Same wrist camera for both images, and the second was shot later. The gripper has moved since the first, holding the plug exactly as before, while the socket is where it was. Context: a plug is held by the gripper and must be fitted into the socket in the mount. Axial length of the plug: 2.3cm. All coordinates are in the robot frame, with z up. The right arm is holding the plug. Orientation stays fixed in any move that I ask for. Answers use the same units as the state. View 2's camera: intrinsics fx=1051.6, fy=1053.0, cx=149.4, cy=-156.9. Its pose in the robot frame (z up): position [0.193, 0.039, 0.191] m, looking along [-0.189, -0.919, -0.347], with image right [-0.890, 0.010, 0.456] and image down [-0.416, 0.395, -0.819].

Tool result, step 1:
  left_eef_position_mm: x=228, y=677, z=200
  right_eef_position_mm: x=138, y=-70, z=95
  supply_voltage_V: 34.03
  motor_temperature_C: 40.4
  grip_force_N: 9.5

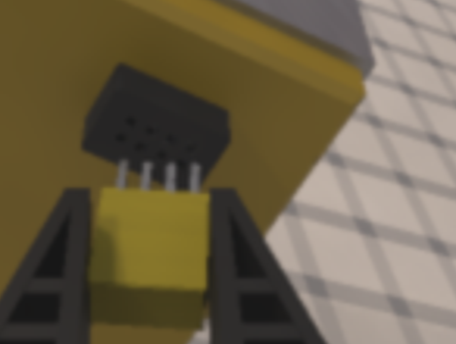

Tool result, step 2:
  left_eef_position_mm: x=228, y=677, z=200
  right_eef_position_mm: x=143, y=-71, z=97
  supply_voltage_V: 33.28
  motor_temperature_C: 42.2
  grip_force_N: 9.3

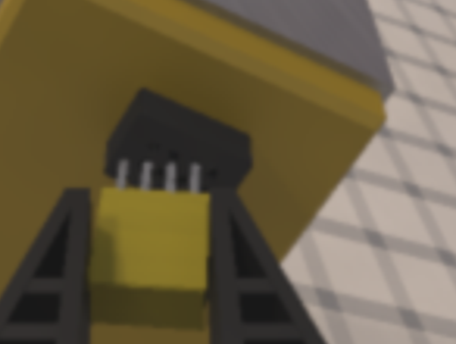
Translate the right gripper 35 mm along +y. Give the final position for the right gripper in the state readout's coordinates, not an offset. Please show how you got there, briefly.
Now at x=143, y=-71, z=97
Move by x=0, y=35, z=0
x: 143 + 0 = 143
y: -71 + 35 = -36
z: 97 + 0 = 97
=> x=143, y=-36, z=97
